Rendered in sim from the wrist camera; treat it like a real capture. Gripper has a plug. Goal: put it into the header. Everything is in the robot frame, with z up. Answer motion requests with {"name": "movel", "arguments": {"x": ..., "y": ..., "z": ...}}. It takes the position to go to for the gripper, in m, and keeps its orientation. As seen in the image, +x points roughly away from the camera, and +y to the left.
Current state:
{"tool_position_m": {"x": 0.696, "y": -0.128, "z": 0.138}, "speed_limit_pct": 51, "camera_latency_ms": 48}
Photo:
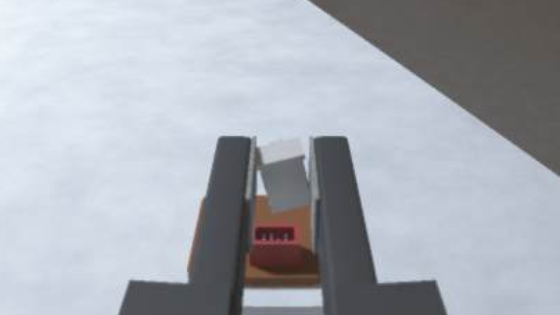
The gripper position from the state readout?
{"x": 0.696, "y": -0.128, "z": 0.138}
